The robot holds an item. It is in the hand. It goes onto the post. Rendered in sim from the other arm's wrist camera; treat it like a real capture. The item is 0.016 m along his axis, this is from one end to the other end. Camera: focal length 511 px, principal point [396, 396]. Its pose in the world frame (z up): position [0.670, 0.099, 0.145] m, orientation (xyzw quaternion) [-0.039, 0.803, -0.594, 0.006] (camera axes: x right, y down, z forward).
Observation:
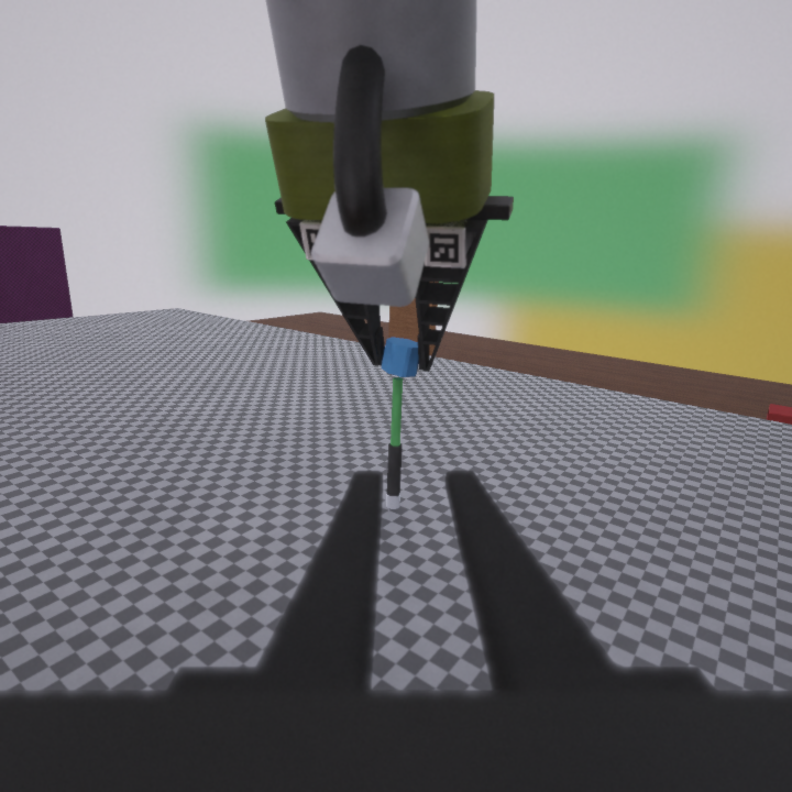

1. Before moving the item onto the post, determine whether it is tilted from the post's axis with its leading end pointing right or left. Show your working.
Leading end at [398, 371]
10 mm back along its center line: [402, 353]
If it were straight, that would be at [399, 353]
The difference has a component of 3.0 px right
At about 1.91 px/mm, that's 3.0 / 1.91 = 1.6 mm
Its rear end leans asin(1.6 / 10) = 9° that way, so its leading end points left
Final answer: Left

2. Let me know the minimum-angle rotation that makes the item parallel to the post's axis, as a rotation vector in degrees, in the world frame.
[1, 9, 0]

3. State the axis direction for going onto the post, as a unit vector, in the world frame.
[0.00, 0.00, -1.00]

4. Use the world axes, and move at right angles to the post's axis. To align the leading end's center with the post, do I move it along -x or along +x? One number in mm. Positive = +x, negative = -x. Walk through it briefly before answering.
Move right ≈ -0.3 mm, along [-1.00, -0.06, 0.00]
Move to the far side ≈ -4.6 mm, along [0.06, -1.00, 0.00]
x: -0.3 × -1.0 + -4.6 × 0.06 = 0.0 mm
Final answer: 0.0
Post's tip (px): [397, 378]
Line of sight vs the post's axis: 75 degrees
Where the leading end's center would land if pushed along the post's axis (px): [398, 376]
